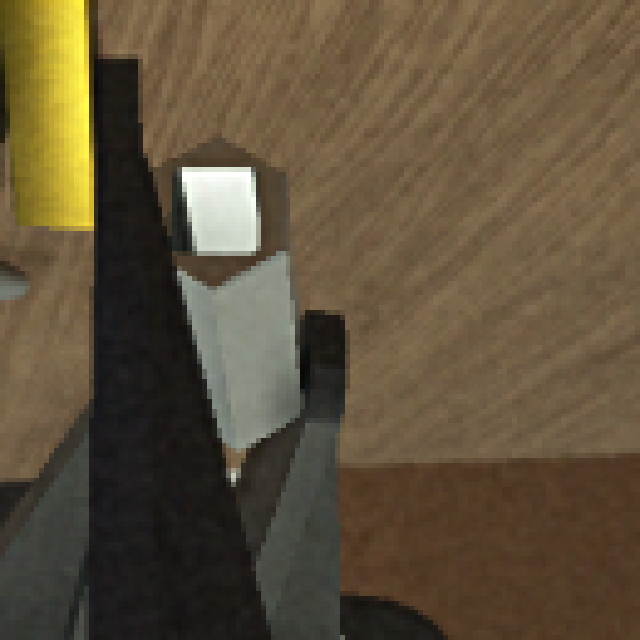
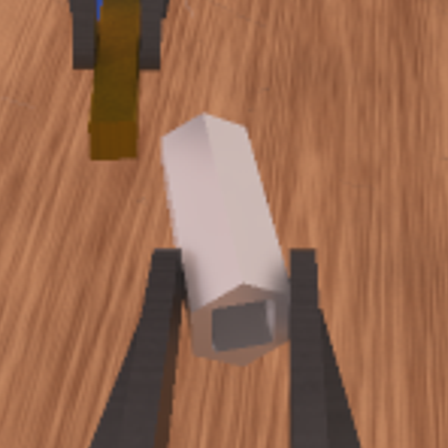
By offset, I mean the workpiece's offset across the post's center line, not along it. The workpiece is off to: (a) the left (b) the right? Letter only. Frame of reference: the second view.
b
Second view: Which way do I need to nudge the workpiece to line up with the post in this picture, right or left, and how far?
Left, 12 mm
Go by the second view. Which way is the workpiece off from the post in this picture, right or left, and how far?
Right, 12 mm
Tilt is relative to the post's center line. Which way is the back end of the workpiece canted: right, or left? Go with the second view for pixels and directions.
It's canted right.
